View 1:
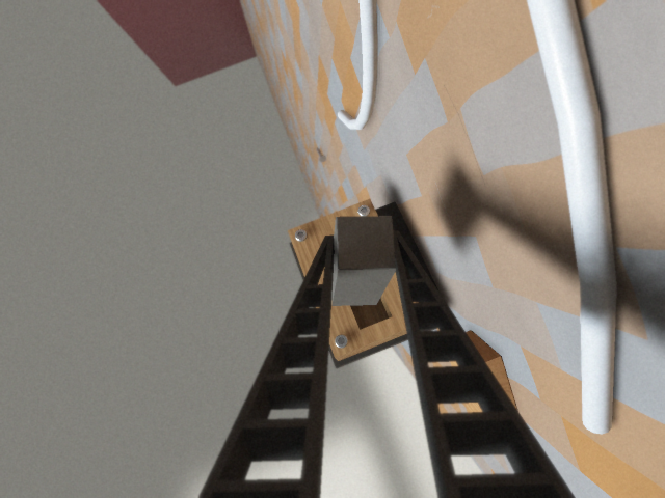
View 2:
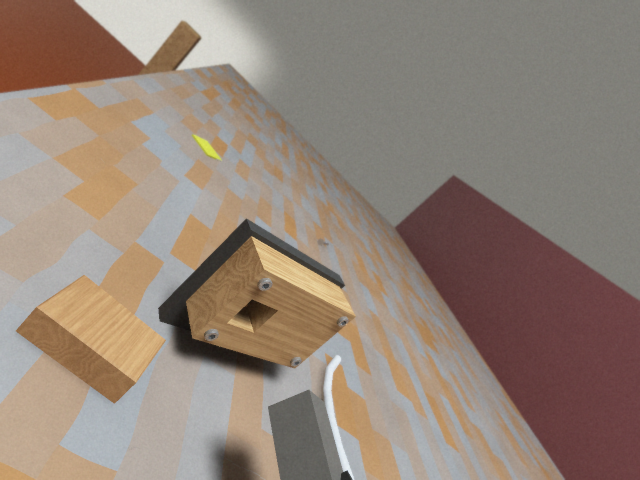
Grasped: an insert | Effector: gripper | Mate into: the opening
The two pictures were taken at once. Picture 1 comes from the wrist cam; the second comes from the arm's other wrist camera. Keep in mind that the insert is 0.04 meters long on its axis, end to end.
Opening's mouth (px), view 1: [369, 307]
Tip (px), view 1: [353, 284]
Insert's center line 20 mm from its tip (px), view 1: [358, 265]
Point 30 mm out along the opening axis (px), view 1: [368, 292]
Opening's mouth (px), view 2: [253, 316]
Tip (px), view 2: [297, 403]
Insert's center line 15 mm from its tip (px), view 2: [306, 448]
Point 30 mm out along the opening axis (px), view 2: [272, 376]
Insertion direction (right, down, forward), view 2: [-0.36, -0.62, 0.70]
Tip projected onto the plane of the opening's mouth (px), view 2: [264, 309]
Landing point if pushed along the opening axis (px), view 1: [357, 308]
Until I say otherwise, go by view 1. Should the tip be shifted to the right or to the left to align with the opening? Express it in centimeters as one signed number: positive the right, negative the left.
0.56
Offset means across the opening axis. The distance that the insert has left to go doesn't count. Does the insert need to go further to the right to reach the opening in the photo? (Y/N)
Y
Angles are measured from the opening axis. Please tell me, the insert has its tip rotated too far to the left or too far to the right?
Too far to the left.
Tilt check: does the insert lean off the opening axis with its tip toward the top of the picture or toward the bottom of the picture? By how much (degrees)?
3 degrees down
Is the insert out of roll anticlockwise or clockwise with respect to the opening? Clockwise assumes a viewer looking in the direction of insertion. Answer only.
Clockwise
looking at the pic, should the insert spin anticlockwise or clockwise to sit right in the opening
anticlockwise
